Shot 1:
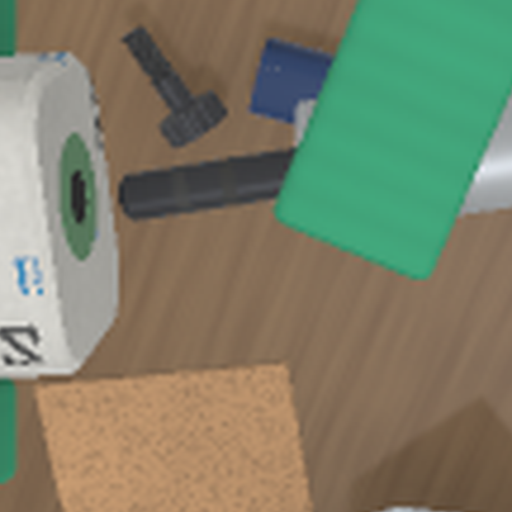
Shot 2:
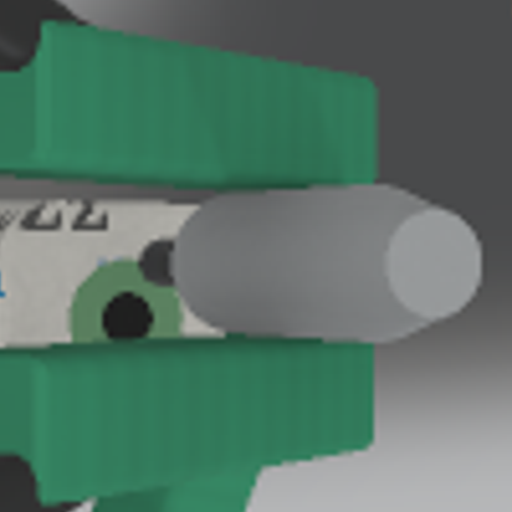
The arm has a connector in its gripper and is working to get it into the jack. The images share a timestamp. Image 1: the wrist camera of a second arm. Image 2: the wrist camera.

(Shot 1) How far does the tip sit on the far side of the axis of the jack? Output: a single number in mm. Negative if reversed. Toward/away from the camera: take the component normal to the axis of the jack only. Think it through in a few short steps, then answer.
Shot 1: tip at [123, 199], jack at [78, 196]
Shot 2: tip at [159, 262], jack at [127, 319]
Let g be the gap along the axis, d the offset away from shot 1's camera, and s the offset downward in shot 1
s ≈ 0.3 mm
In shot 1 it looks 3.2 mm out along the axis: 0.96 g + 0.28 d = 3.2
In shot 2 it looks -4.3 mm across the axis (down is positive): -0.98 d + 0.19 s = -4.3
Solving: g = 2.0 mm, d = 4.4 mm
Final answer: 4.4
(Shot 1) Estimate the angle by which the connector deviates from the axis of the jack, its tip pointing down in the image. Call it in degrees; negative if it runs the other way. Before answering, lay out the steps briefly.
Tip at [123, 199]
10 mm back along its center line: [257, 177]
If it were straight, that would be at [259, 191]
The difference has a component of 13.5 px up in the image
At about 13.94 px/mm, that's 13.5 / 13.94 = 1.0 mm
Its back end leans asin(1.0 / 10) = 6° that way, so its tip points down in the image
Final answer: 6
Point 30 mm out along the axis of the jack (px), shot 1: [505, 172]
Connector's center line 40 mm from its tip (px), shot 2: [431, 263]
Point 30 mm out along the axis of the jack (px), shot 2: [354, 330]
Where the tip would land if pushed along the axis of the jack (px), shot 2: [145, 262]
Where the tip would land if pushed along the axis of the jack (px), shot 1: [96, 200]
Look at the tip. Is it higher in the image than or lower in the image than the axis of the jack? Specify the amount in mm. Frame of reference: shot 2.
Higher, 4.3 mm
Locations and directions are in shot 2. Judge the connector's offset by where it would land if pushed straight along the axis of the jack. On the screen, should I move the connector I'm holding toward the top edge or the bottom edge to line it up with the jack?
bottom
